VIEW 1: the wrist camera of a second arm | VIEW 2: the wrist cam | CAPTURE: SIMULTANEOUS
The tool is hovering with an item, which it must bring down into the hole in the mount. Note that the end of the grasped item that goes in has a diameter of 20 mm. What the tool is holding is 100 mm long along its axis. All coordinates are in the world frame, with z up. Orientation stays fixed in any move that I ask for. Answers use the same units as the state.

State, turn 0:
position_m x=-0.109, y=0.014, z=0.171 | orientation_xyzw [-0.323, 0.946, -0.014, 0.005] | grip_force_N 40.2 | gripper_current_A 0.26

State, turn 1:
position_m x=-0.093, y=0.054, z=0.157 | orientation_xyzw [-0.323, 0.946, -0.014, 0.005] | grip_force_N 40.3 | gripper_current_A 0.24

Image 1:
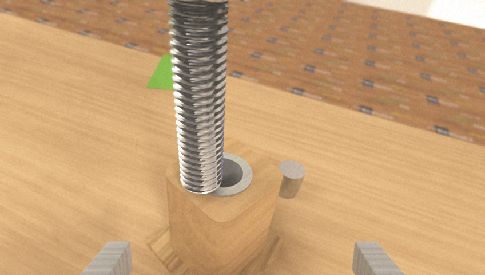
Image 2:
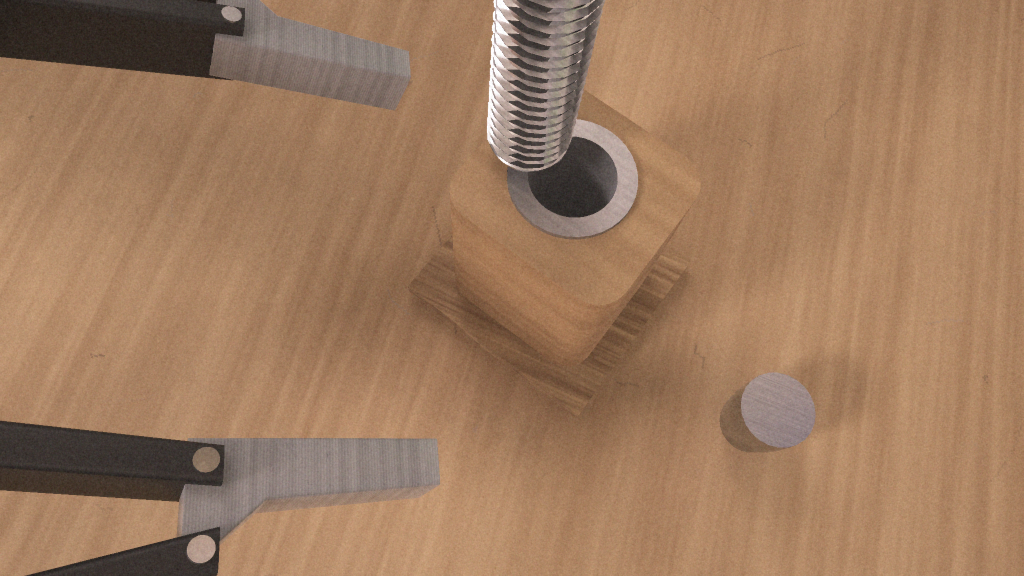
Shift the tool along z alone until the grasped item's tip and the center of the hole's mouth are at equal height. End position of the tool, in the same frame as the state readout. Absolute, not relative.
x=-0.093, y=0.054, z=0.154
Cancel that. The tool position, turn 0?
x=-0.109, y=0.014, z=0.171
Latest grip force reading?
40.3 N
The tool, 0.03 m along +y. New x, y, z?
x=-0.093, y=0.084, z=0.157
